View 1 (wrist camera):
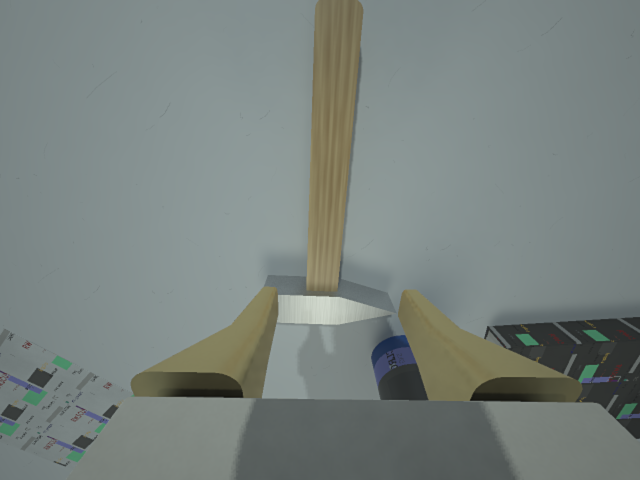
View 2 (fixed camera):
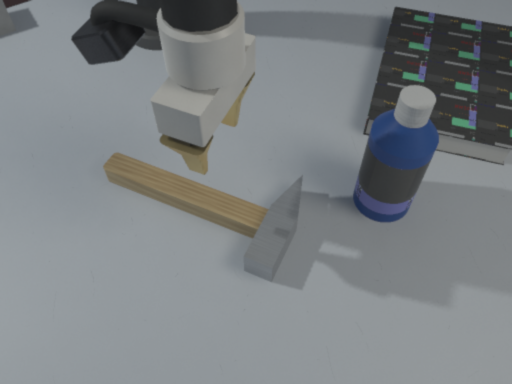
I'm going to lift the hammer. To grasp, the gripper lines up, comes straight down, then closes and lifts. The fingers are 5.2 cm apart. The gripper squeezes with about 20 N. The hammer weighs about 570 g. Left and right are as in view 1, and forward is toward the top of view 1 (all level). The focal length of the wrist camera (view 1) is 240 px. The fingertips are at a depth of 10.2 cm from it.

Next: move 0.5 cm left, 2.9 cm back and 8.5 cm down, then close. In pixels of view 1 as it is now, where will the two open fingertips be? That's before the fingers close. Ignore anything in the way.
(291, 263) and (356, 265)

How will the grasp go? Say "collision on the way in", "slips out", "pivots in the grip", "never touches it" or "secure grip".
secure grip
